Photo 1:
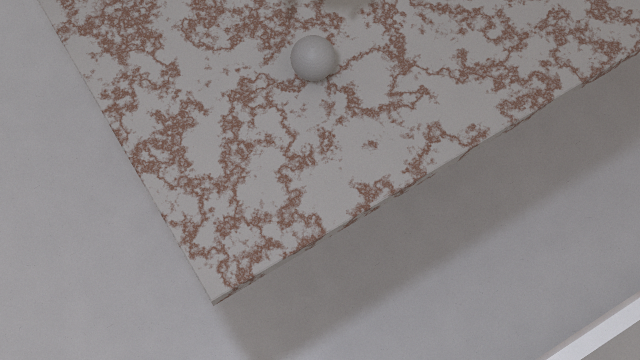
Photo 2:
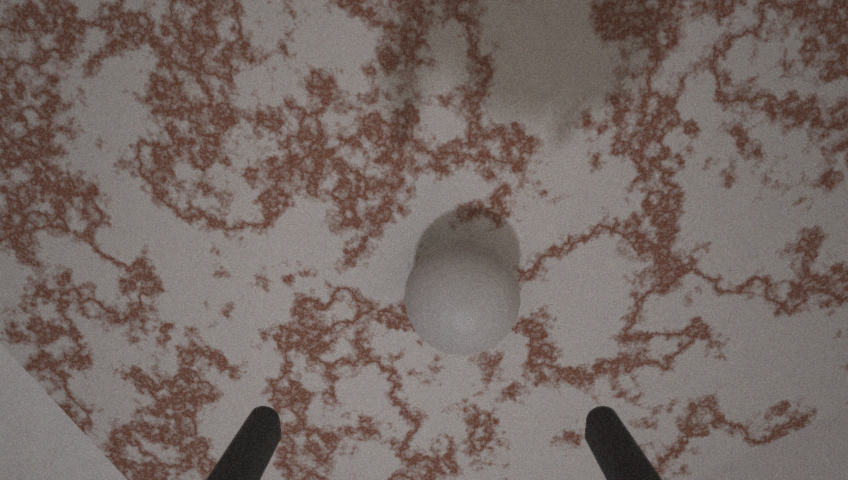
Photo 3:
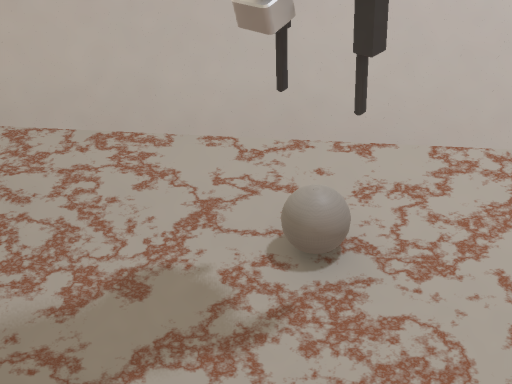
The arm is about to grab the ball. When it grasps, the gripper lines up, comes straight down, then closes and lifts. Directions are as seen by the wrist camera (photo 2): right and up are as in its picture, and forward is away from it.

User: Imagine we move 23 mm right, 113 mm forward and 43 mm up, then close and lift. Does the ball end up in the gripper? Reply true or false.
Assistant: false
